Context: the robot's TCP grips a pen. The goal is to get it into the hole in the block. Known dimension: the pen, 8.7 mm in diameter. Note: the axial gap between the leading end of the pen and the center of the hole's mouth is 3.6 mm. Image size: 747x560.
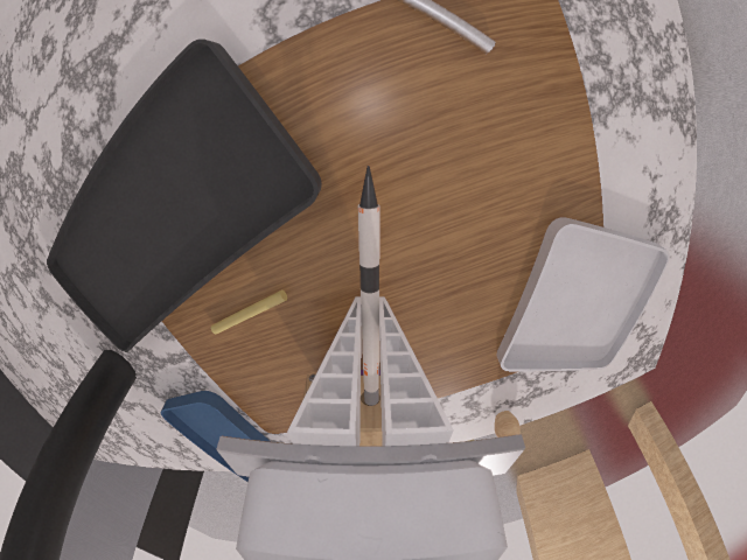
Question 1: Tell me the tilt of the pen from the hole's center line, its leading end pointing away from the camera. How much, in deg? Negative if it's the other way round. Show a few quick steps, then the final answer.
Leading end at [371, 400]
50 mm back along its center line: [370, 341]
If it were straight, that would be at [371, 341]
The difference has a component of 0.0 px farther from the camera
At about 1.3 px/mm, that's 0.0 / 1.3 = 0.0 mm
Its rear end leans asin(0.0 / 50) = 0° that way
Answer: 0
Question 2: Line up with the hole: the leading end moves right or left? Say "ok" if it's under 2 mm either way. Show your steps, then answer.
Leading end at [371, 400], hole at [370, 398]
Gap along the axis ≈ 3.6 mm
Pushed straight in, it lands at [371, 404]
Its miss has a component of 1.1 px right
Scale that way ≈ 1.59 px/mm
Offset = 1.1 / 1.59 = 0.7 mm
Answer: ok
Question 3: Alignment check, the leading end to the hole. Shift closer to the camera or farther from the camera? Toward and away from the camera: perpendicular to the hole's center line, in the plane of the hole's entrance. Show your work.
Leading end at [371, 400], hole at [370, 398]
Gap along the axis ≈ 3.6 mm
Pushed straight in, it lands at [371, 404]
Its miss has a component of 6.2 px closer to the camera
Scale that way ≈ 1.24 px/mm
Offset = 6.2 / 1.24 = 5.0 mm
Answer: Farther
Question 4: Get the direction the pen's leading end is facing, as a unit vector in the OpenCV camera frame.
[0.01, 0.86, 0.52]
